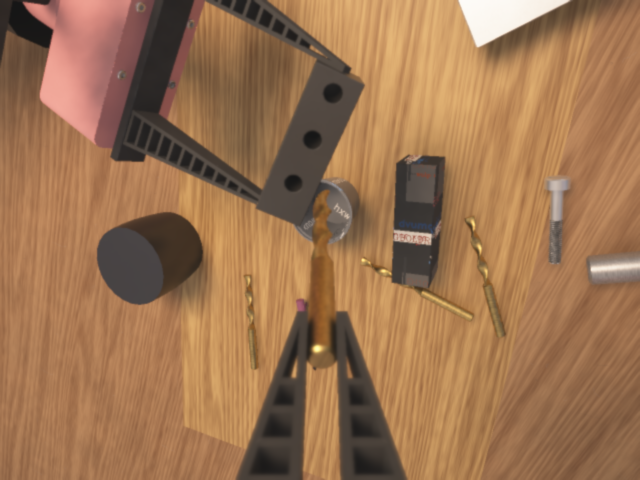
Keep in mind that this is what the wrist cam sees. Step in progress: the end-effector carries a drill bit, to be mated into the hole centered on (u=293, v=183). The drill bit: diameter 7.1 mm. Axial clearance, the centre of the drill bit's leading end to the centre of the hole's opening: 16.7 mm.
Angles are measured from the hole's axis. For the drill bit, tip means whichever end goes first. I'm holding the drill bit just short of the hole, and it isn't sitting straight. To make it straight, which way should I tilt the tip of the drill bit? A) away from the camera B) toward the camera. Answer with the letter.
A
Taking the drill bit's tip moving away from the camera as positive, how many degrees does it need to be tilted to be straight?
6.3°
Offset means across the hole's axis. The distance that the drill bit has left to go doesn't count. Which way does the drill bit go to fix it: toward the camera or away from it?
Away from the camera, 1.2 mm.
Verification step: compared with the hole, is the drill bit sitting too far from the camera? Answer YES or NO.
NO
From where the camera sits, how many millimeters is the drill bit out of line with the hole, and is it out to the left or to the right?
12.1 mm, to the right
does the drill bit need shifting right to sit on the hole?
no
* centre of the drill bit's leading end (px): (322, 195)
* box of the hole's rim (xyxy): [284, 175, 302, 192]
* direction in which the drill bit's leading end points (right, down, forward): [0.00, -0.49, 0.87]
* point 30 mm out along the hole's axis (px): (289, 207)
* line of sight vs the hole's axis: 17.1°
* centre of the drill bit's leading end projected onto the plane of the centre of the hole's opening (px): (322, 183)
